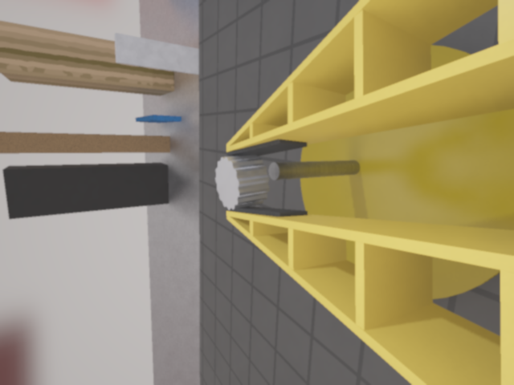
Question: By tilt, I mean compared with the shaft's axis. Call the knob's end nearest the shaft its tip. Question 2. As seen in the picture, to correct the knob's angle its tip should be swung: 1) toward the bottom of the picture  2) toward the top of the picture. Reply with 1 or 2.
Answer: 1
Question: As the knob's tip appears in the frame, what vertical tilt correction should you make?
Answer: Tip tilted down
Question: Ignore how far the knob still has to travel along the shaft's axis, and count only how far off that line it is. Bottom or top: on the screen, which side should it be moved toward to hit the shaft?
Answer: top
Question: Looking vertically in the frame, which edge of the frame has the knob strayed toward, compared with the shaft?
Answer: The bottom edge
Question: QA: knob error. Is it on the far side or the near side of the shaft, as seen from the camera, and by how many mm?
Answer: Far side, 1.4 mm
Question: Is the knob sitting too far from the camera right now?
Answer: Yes
